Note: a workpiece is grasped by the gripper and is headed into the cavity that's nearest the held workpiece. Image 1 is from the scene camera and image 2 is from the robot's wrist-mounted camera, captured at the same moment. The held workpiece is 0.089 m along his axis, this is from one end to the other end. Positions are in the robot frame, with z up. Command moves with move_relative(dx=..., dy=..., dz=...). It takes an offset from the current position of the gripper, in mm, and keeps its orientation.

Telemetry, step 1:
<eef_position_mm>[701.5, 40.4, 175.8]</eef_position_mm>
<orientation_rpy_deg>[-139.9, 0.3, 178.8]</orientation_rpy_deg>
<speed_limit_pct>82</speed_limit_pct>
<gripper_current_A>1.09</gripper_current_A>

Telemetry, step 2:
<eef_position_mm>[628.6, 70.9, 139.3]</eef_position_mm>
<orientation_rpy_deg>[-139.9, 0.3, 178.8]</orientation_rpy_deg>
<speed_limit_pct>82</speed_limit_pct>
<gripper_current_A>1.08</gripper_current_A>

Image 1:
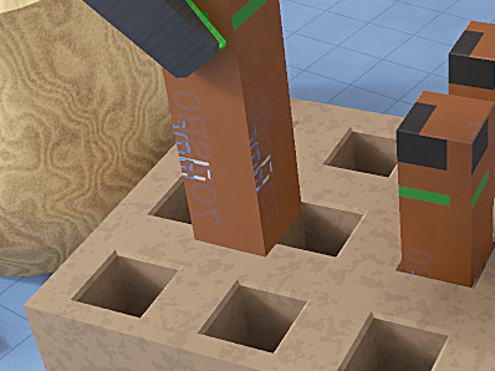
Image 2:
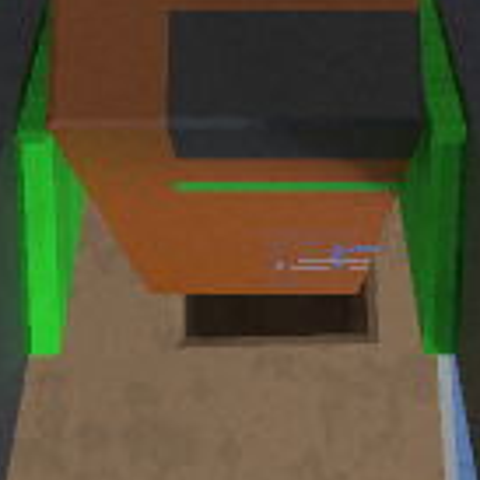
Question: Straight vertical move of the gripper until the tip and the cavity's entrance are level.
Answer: move_relative(dx=0.0, dy=0.0, dz=-31.4)
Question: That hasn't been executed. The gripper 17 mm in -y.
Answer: move_relative(dx=0.0, dy=-17.0, dz=0.0)
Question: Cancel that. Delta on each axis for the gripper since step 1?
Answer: [-72.9, 30.5, -36.5]
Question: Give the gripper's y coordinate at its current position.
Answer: 70.9 mm
